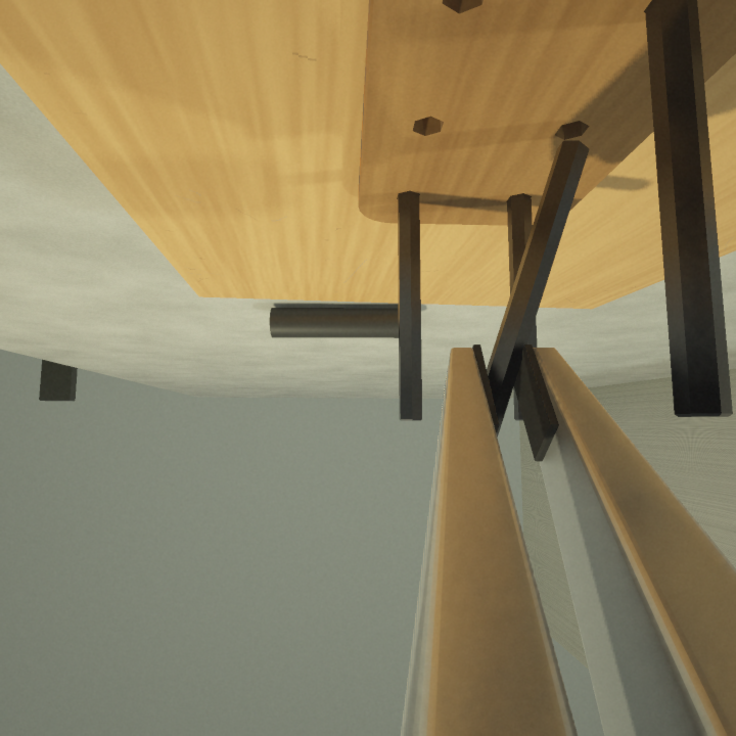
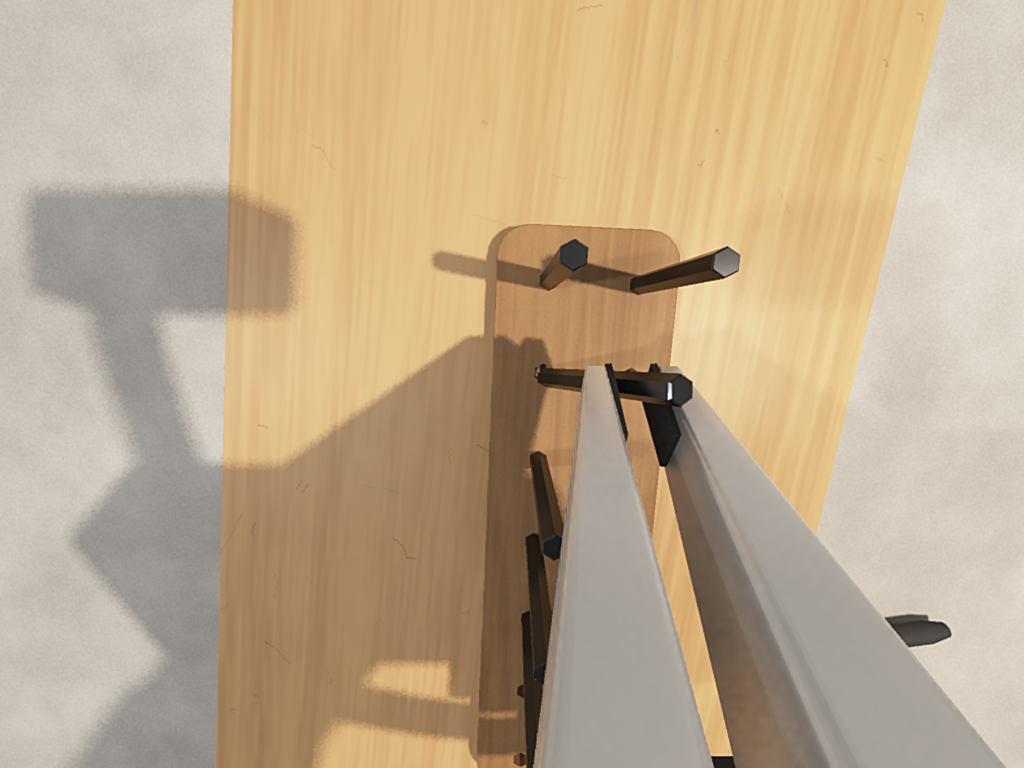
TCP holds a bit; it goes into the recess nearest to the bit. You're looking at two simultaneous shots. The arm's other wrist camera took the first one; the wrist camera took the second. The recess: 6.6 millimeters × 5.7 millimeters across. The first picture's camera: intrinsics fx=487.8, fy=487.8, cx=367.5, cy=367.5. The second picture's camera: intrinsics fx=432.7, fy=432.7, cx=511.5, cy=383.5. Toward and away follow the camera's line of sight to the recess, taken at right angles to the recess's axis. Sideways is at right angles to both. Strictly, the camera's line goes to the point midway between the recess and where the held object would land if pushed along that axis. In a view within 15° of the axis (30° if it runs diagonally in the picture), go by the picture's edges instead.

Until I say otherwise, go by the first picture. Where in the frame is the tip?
(573,147)
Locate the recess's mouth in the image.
(571,130)
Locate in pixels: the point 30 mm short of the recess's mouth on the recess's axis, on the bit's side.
(579,275)
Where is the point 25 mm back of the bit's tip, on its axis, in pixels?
(535,266)
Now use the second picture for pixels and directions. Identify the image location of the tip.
(544,377)
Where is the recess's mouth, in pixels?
(543,373)
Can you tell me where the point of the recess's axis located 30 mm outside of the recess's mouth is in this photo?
(551,387)
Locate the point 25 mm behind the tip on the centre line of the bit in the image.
(580,380)
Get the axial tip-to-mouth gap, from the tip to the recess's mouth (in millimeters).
4.1
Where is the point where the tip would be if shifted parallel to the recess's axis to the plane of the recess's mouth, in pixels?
(543,375)
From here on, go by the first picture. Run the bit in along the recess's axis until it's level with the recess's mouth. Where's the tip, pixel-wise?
(572,127)
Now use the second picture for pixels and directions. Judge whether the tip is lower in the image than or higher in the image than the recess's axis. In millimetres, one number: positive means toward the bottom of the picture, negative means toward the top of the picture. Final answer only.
0.9
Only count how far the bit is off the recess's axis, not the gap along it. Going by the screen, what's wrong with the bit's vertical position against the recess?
It's low
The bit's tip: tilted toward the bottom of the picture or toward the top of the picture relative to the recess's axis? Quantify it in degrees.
5° down
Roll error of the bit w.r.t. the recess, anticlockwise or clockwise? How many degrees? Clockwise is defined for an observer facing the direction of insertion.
3° anticlockwise
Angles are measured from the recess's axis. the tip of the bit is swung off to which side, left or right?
left
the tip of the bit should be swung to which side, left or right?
right
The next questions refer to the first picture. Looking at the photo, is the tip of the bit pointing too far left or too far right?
It's pointing too far right.
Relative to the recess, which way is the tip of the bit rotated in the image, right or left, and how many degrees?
Right, 19 degrees
